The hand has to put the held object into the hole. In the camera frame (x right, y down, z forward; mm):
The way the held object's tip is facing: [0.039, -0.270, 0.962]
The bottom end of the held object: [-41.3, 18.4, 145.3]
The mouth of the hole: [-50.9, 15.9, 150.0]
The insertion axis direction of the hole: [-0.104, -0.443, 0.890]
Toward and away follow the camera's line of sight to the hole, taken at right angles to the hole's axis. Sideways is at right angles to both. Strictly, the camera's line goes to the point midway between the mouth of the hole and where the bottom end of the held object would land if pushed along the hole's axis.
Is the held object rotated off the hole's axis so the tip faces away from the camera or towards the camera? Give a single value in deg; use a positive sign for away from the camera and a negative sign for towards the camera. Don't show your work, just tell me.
7

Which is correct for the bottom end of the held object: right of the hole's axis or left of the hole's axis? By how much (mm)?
8.4 mm right

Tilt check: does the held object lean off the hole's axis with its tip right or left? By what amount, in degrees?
12° right
